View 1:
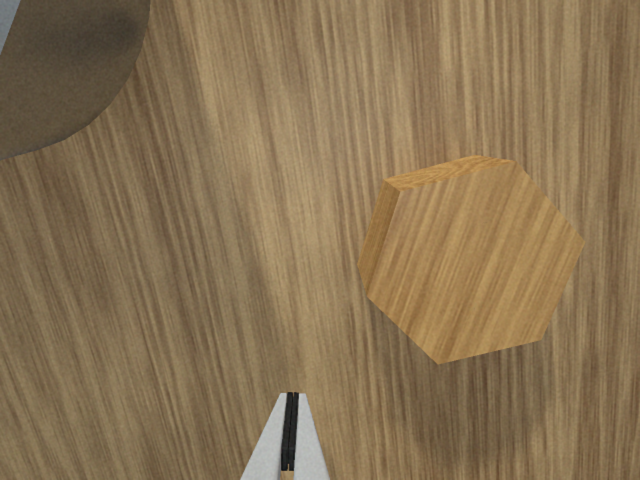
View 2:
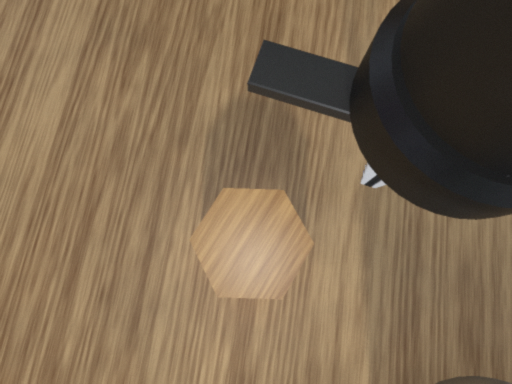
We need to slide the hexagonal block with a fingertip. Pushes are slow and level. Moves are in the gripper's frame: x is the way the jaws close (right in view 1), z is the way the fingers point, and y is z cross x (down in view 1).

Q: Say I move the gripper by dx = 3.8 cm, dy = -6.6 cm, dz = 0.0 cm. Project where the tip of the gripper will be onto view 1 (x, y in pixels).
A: (426, 209)

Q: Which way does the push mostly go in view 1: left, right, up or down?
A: up

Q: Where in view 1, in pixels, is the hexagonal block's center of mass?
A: (457, 254)

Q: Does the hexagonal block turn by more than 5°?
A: Yes

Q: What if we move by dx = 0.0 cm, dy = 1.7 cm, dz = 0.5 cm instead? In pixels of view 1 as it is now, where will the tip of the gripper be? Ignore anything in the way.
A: (293, 434)

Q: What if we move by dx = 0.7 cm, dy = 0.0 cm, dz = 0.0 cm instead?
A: (313, 402)
